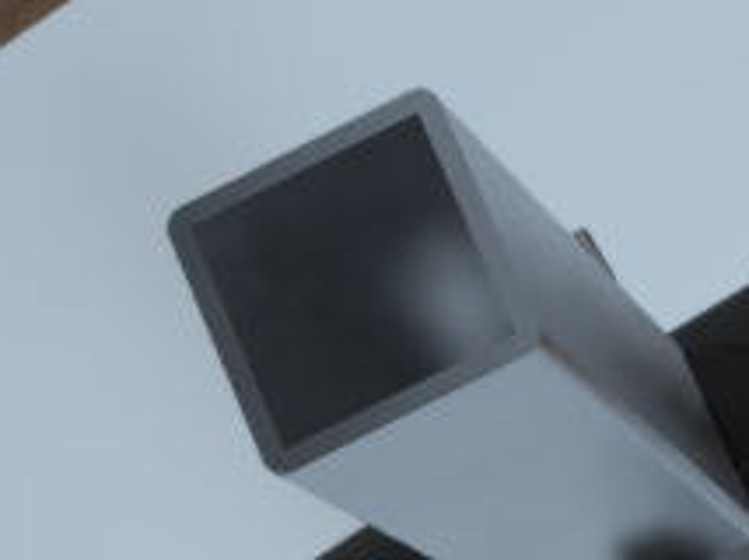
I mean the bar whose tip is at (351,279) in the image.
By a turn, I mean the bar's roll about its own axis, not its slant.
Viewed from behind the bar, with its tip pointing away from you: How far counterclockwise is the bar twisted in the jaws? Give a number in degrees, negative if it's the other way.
6
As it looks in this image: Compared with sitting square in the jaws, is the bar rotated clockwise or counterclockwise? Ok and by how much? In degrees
Clockwise, 6°
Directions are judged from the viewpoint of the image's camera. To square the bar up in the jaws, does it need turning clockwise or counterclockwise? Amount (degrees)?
Counterclockwise, 6°
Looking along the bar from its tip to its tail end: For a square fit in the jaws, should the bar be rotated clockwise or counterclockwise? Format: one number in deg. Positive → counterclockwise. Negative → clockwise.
6
